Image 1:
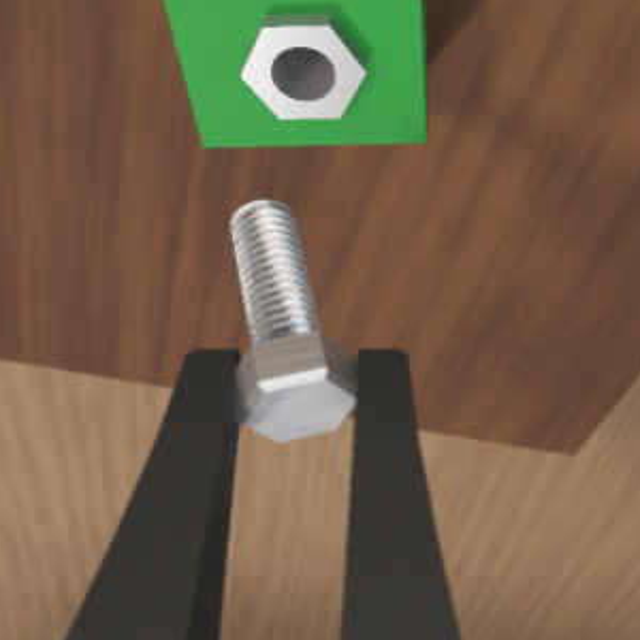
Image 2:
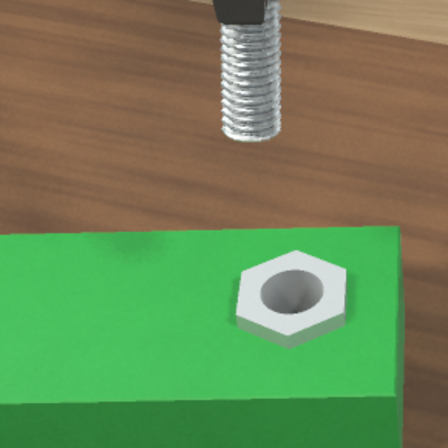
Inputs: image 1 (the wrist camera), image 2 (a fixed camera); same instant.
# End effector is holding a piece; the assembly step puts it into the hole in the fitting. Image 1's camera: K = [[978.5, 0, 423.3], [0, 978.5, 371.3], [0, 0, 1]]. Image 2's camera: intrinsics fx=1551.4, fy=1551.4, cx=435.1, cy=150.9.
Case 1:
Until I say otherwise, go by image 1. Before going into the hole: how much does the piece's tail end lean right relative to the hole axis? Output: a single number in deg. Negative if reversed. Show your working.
Leading end at [262, 220]
20 mm back along its center line: [289, 351]
If it were straight, that would be at [244, 348]
The difference has a component of 44.4 px right
At about 9.07 px/mm, that's 44.4 / 9.07 = 4.9 mm
Its tail end leans asin(4.9 / 20) = 14° that way, so its leading end points left
Answer: 14
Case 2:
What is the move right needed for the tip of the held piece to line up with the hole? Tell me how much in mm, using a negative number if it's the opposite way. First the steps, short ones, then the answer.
Leading end at [262, 220], hole at [303, 74]
Gap along the axis ≈ 32.2 mm
Pushed straight in, it lands at [284, 60]
Its miss has a component of 20.5 px left
Scale that way ≈ 7.06 px/mm
Offset = 20.5 / 7.06 = 2.9 mm
Answer: 2.9
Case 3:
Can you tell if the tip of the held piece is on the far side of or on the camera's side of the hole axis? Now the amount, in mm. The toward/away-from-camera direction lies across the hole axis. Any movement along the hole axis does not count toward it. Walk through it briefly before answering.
Image 1: leading end at [262, 220], hole at [303, 74]
Image 2: leading end at [251, 131], hole at [291, 291]
Let g be the gap along the axis, d the offset away from image 1's camera, and s the offset to the right in image 1
s ≈ -2.9 mm
In image 1 it looks 17.9 mm out along the axis: 0.6 g + 0.8 d + 0.01 s = 17.9
In image 2 it looks 22.0 mm out along the axis: 0.73 g - 0.26 d + 0.64 s = 22.0
Solving: g = 32.1 mm, d = -1.7 mm
Answer: camera's side, 1.7 mm
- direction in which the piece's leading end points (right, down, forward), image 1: [-0.24, -0.81, 0.53]
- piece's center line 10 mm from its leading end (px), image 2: [251, 61]
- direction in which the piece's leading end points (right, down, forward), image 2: [-0.04, 0.90, 0.43]
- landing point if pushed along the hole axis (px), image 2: [273, 303]
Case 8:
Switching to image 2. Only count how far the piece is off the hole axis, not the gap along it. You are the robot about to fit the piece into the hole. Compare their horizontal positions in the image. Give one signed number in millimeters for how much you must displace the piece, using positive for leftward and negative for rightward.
-2.8 mm
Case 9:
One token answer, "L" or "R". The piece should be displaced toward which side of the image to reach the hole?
R
